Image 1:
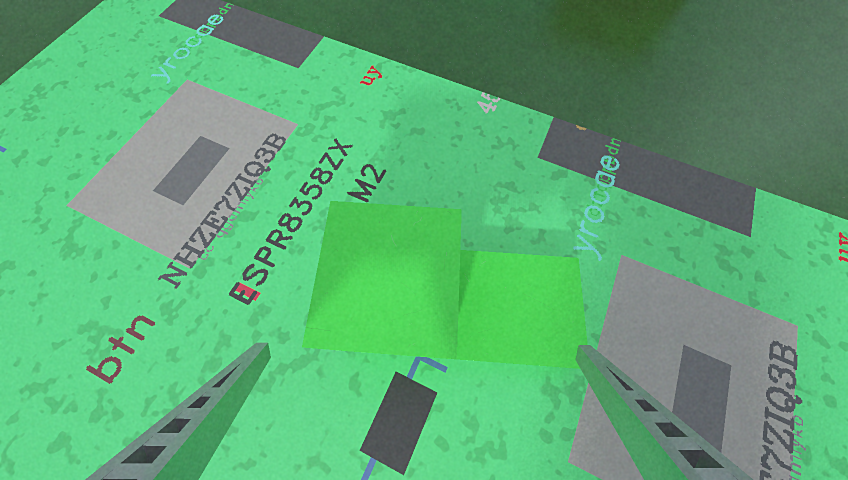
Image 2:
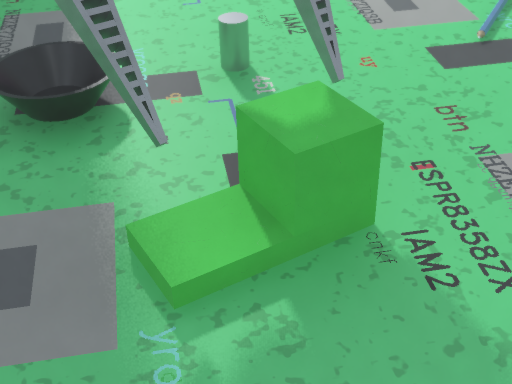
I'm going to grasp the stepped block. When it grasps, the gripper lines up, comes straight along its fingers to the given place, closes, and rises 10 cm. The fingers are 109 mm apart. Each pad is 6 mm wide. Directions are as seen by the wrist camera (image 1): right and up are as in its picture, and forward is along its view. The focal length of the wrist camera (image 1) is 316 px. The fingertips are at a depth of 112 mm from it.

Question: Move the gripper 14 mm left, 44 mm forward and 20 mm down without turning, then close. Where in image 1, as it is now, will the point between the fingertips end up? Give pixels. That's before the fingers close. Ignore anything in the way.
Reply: [394, 360]

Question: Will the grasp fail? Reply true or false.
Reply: true
